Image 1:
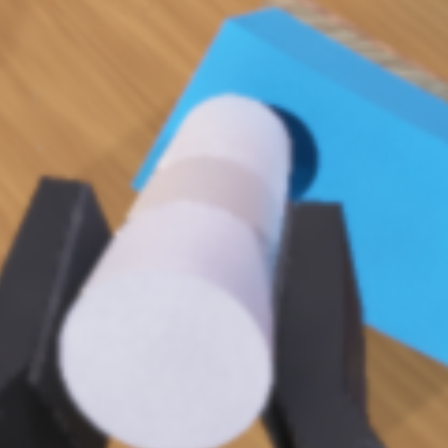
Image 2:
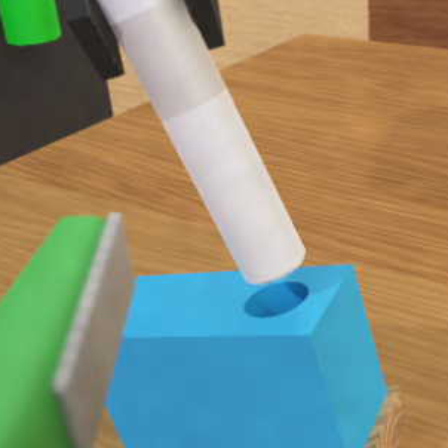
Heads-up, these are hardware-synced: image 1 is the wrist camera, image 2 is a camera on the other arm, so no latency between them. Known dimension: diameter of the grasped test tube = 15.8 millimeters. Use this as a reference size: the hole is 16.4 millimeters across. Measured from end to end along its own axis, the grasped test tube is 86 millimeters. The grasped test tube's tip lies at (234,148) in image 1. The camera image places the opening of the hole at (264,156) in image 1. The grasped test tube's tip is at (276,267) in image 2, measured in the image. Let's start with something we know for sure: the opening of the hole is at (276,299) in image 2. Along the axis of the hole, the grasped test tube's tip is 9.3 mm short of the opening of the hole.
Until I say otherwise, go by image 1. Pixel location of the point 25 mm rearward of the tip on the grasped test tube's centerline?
(221,187)
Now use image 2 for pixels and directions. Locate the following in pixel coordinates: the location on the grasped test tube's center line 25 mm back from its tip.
(229,175)
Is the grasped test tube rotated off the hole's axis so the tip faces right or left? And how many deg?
9° right
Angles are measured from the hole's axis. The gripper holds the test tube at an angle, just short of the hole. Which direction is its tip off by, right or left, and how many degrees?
Right, 9 degrees
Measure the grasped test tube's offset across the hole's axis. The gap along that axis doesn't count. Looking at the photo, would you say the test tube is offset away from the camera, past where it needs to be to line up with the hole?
No
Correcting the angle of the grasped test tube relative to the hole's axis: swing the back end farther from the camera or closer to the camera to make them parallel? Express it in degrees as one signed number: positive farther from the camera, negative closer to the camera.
-3
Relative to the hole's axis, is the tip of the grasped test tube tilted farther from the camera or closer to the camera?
closer
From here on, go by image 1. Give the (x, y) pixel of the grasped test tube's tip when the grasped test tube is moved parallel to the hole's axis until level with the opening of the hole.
(247,138)
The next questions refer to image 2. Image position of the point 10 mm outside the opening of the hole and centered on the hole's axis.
(264,263)
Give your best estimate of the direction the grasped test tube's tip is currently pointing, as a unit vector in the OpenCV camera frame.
[0.41, 0.84, 0.35]
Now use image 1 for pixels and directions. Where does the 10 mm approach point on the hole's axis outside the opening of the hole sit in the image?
(250,167)
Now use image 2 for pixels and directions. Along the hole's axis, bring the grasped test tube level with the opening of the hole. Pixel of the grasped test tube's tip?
(287,301)
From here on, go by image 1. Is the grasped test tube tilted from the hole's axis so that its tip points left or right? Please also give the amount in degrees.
9° left
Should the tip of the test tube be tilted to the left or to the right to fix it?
The tip should be tilted to the right.
